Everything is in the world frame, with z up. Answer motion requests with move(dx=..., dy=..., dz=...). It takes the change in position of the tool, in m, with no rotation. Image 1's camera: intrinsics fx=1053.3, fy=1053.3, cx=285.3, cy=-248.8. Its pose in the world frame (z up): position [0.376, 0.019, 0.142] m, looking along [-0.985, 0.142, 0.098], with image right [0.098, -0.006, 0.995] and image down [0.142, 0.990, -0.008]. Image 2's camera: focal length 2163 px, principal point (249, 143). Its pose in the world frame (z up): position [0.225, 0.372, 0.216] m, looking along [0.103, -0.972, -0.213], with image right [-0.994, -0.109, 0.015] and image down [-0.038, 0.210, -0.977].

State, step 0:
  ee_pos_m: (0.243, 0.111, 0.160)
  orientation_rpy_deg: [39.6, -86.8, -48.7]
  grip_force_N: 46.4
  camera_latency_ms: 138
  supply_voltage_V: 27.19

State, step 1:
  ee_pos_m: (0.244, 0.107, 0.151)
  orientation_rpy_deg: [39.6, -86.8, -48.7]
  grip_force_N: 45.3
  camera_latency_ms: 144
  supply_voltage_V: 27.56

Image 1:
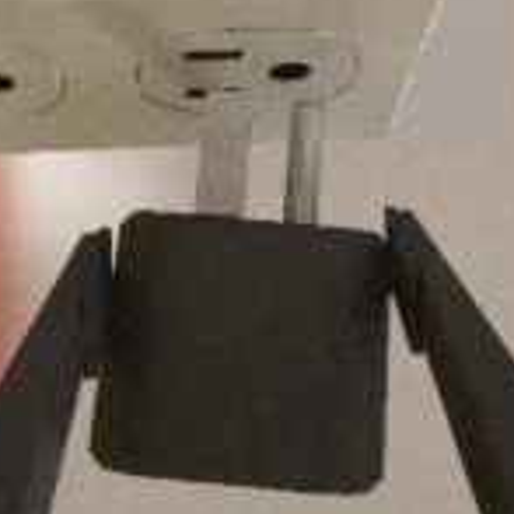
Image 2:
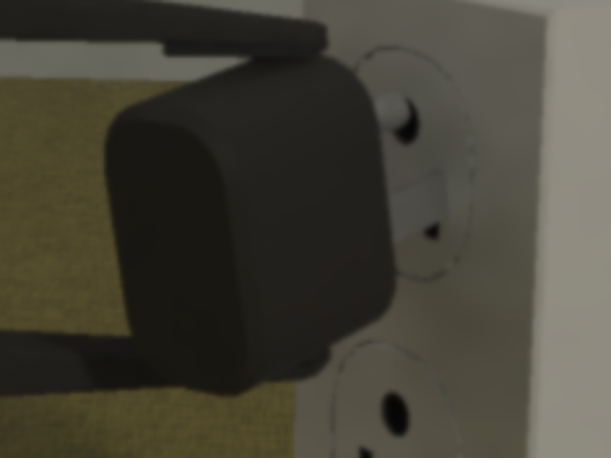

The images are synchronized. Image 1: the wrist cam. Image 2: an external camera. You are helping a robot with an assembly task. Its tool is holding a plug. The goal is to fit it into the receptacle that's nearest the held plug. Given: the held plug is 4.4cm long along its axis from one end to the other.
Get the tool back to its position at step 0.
move(dx=-0.001, dy=0.004, dz=0.009)
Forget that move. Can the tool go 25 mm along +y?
move(dx=0.000, dy=0.025, dz=0.000)
